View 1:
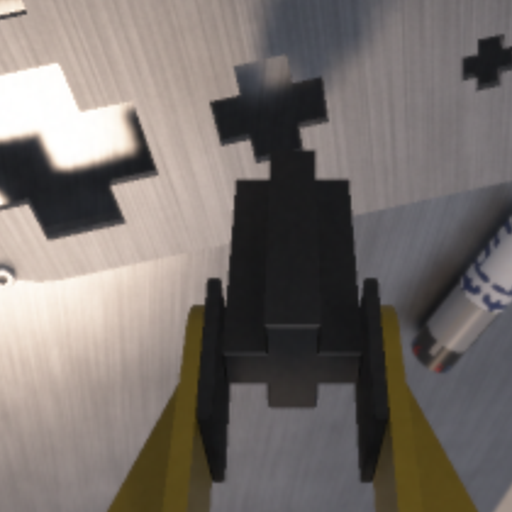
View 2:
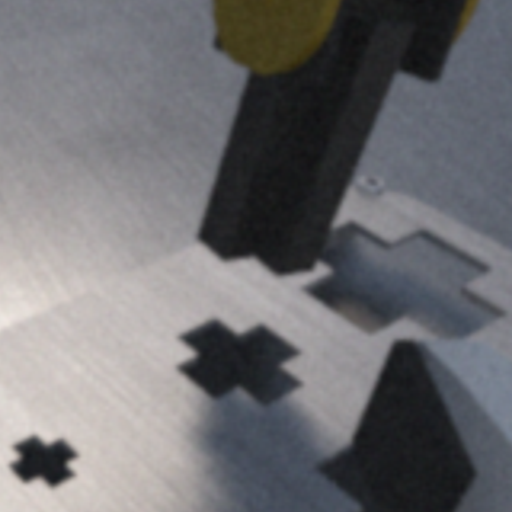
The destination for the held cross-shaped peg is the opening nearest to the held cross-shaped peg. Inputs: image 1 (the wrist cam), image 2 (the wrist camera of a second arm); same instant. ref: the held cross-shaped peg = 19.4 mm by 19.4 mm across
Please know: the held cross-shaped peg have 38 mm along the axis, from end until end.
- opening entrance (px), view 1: [270, 112]
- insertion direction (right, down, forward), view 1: [-0.16, -0.72, 0.67]
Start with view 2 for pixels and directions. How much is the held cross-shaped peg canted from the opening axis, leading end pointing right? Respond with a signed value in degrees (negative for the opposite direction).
-5
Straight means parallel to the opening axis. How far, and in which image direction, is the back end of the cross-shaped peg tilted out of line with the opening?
5° to the right
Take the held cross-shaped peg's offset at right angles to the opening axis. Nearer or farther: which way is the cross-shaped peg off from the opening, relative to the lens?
Farther
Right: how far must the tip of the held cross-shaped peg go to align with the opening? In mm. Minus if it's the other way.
2
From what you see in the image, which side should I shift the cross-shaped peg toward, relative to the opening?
The right
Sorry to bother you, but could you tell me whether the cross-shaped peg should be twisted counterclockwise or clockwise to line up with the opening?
Counterclockwise
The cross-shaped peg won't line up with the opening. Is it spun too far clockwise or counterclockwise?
It's spun 9° too far clockwise.
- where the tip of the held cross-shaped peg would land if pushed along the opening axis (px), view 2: [228, 353]
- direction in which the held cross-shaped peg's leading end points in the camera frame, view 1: [0.00, -0.75, 0.66]
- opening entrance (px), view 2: [239, 360]
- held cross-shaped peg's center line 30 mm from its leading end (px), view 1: [292, 325]
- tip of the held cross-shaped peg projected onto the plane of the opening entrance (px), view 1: [274, 122]
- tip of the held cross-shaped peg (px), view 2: [256, 245]
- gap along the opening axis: 23 mm
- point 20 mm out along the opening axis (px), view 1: [286, 173]
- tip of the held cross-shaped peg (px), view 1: [292, 194]
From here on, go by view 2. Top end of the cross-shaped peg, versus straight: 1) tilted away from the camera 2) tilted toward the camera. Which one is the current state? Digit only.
1
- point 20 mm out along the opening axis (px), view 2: [263, 268]
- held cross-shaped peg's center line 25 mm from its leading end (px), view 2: [311, 94]
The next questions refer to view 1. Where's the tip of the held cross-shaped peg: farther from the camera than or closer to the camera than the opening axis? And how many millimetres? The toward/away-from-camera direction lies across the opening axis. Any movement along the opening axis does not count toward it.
farther, 2 mm
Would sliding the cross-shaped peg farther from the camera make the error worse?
Yes
